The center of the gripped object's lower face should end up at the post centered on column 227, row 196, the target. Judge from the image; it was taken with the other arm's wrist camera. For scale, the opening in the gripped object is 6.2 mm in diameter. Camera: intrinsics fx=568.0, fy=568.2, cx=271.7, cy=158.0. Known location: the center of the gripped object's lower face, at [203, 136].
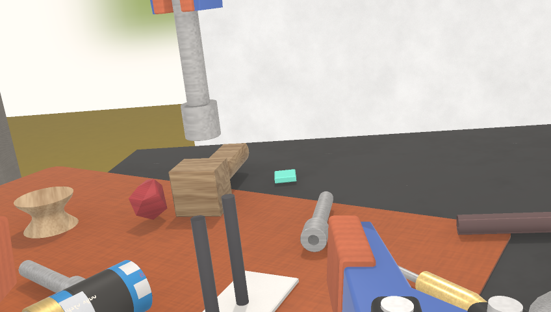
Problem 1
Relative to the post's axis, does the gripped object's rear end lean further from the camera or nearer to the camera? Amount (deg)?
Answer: 0°

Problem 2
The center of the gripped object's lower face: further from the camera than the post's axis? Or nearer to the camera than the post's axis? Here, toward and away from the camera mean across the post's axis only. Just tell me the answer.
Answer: nearer

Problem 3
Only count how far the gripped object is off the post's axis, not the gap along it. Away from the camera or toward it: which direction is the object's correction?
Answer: Away from the camera.
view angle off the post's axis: 70°
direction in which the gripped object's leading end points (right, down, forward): [0.10, 0.95, 0.30]
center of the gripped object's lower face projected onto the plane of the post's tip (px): [213, 203]
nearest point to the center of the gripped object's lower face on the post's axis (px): [218, 130]
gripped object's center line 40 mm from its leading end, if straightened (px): [188, 37]
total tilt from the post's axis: 0°
